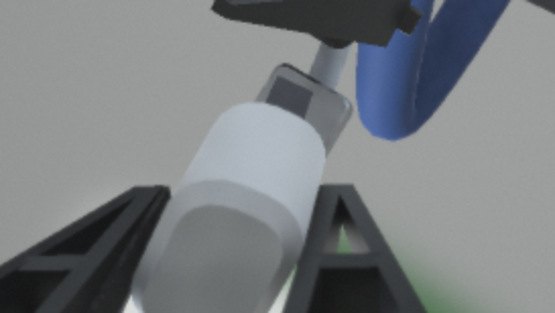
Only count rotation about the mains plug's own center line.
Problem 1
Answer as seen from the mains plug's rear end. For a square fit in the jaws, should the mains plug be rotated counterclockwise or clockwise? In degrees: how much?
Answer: 29° counterclockwise
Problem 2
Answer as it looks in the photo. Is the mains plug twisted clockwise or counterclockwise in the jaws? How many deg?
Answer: 29° clockwise
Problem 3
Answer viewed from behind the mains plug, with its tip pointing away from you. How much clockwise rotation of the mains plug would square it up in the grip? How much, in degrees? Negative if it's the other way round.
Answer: -29
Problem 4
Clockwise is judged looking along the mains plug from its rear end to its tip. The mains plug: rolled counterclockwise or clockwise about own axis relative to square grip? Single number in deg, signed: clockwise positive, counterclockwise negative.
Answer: 29
